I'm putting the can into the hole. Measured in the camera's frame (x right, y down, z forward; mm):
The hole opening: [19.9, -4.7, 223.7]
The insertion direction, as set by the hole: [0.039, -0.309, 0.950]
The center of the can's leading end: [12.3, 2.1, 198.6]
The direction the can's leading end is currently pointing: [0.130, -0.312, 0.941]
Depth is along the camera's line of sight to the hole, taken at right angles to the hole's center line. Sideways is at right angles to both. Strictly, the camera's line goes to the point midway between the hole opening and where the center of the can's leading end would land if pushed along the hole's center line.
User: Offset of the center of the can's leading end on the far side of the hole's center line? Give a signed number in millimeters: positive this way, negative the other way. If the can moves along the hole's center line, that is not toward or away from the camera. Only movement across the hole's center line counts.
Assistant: -2
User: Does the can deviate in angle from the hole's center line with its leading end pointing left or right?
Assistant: right
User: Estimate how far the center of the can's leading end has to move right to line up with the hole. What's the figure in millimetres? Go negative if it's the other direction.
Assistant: 6
